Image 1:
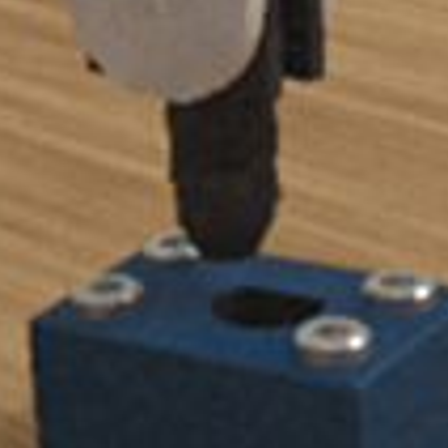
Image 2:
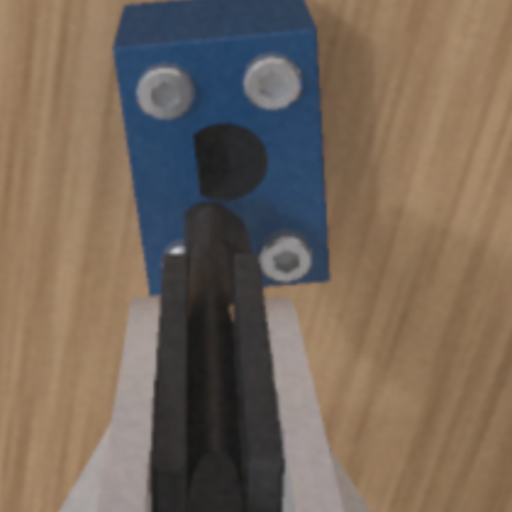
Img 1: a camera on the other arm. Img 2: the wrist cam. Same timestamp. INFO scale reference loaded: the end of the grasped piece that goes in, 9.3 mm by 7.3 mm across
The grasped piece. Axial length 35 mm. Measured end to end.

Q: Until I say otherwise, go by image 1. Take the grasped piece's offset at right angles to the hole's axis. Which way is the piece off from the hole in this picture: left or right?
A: left
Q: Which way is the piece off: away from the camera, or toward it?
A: away
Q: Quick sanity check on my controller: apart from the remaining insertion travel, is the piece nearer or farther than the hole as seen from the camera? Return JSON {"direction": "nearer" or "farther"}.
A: {"direction": "farther"}
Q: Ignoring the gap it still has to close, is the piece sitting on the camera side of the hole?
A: No
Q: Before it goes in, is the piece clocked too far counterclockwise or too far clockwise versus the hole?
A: clockwise
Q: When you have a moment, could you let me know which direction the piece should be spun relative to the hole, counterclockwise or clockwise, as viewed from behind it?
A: Counterclockwise
